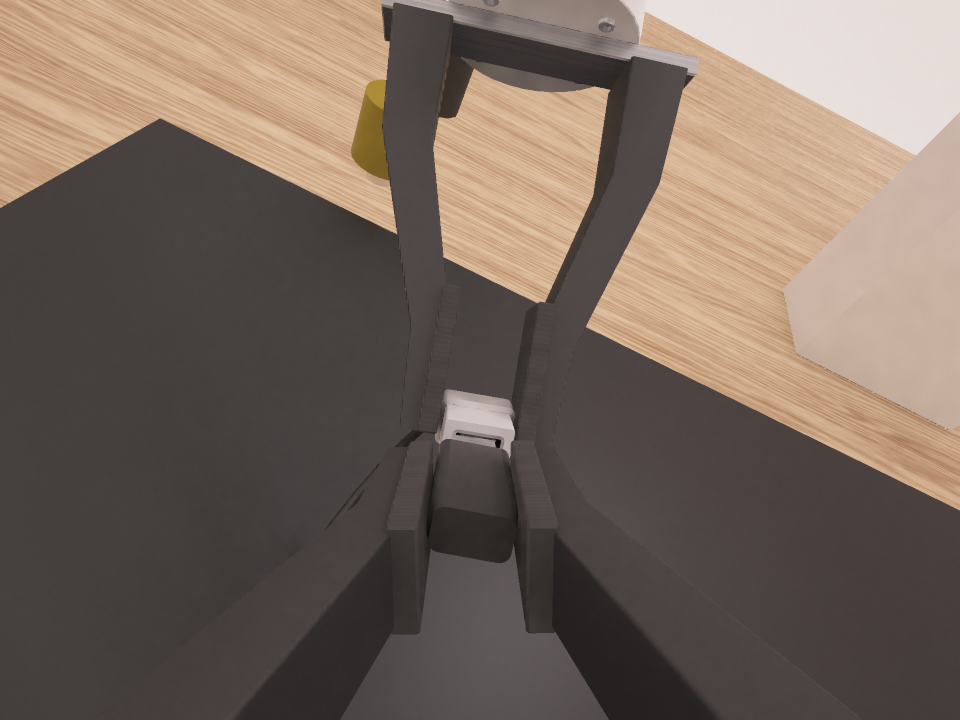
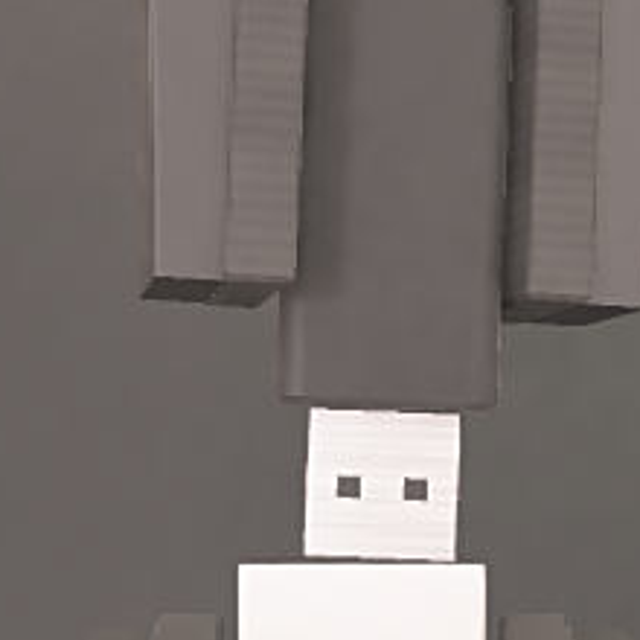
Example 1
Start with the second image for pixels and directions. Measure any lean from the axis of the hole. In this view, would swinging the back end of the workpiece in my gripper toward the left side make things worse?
No
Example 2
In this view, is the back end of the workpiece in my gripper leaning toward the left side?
No
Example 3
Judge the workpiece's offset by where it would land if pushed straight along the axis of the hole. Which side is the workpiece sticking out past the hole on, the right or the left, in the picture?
right
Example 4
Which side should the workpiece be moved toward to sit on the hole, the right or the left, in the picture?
left
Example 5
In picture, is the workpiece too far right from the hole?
Yes
